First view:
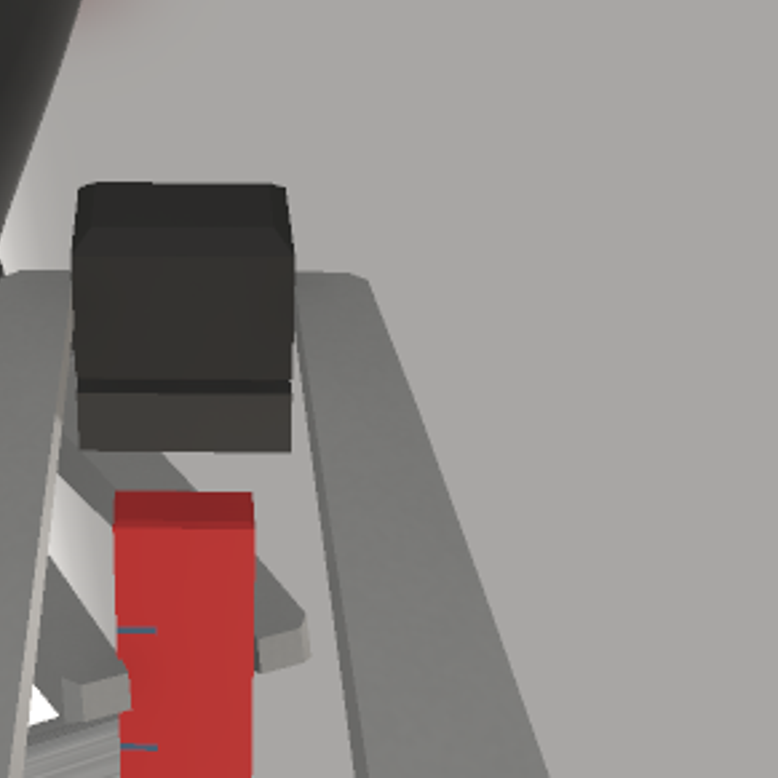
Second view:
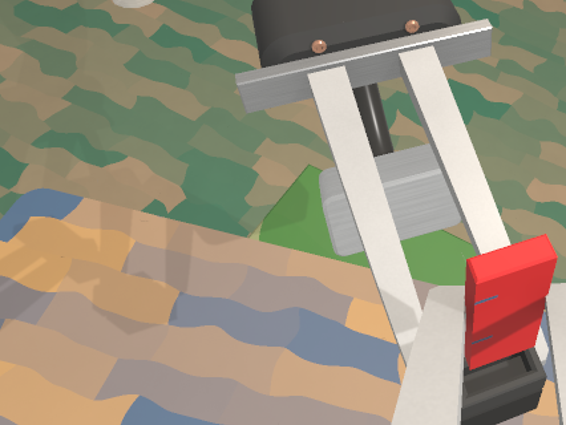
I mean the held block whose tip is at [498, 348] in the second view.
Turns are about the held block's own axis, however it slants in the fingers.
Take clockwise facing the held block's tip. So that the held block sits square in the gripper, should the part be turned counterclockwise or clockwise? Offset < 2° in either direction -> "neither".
counterclockwise

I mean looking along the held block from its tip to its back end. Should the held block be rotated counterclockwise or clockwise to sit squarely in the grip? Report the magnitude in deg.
counterclockwise, 20.0°
